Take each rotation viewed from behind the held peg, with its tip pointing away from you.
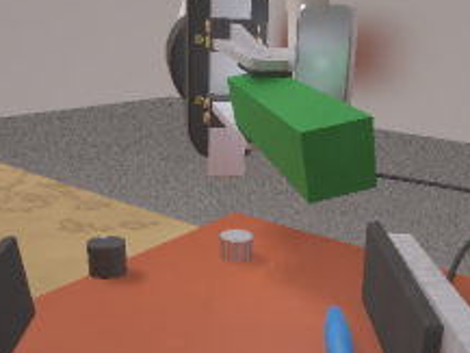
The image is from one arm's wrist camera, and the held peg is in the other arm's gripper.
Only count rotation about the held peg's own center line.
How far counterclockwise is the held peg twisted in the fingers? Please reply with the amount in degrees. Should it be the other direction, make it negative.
-13
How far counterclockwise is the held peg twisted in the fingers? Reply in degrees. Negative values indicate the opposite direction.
-13
